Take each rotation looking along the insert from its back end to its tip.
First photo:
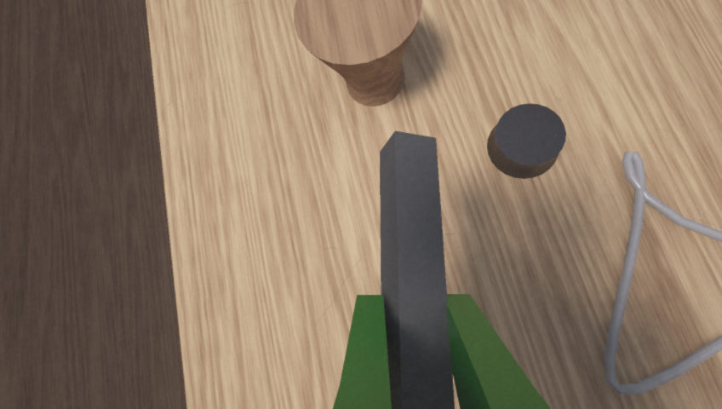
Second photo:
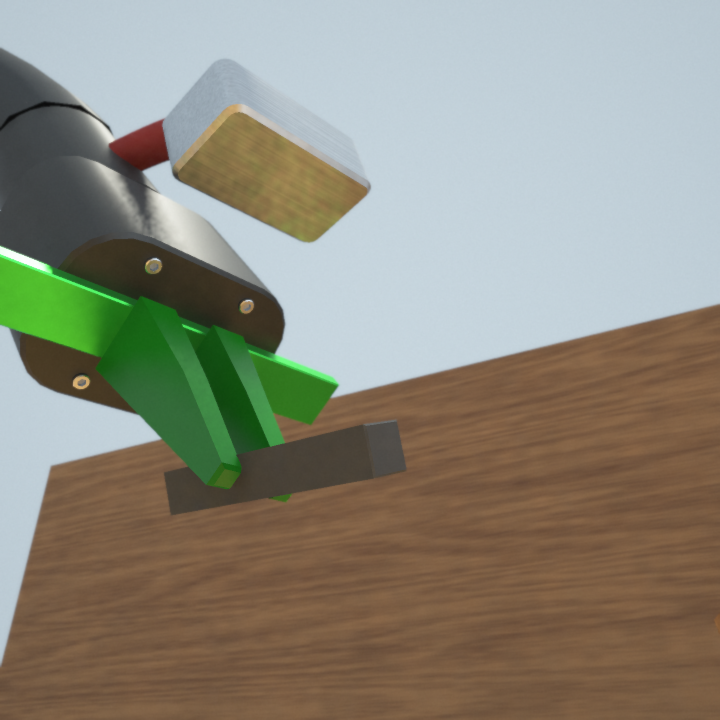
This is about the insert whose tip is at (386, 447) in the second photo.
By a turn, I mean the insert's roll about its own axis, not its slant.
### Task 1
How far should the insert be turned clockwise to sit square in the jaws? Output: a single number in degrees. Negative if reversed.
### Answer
-18.4
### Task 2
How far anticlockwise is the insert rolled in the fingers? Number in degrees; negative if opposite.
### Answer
-18.4
